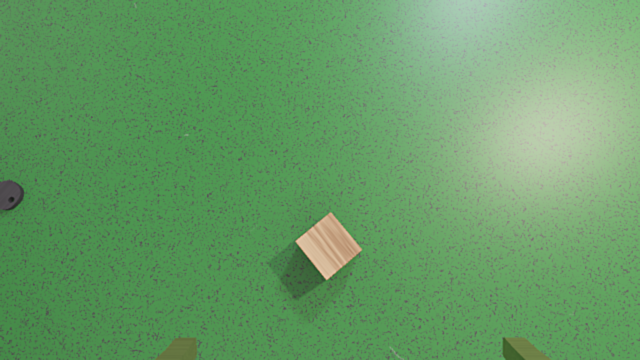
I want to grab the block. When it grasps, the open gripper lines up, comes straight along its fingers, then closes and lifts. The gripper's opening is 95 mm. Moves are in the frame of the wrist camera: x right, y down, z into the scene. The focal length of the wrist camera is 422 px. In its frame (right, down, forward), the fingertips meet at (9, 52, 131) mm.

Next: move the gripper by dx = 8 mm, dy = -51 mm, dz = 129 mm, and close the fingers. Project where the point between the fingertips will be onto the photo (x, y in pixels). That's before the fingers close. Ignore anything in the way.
(347, 180)

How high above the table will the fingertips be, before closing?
7 mm

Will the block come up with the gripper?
No

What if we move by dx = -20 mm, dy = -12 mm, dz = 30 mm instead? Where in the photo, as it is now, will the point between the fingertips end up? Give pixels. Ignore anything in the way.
(290, 284)

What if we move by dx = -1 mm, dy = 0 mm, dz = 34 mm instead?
(339, 311)

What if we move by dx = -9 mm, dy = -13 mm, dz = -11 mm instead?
(320, 314)

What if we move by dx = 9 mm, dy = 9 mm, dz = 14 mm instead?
(370, 356)

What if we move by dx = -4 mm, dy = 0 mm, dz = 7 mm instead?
(334, 336)

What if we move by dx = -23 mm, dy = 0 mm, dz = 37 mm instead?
(285, 309)

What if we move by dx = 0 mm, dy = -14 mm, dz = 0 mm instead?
(348, 301)
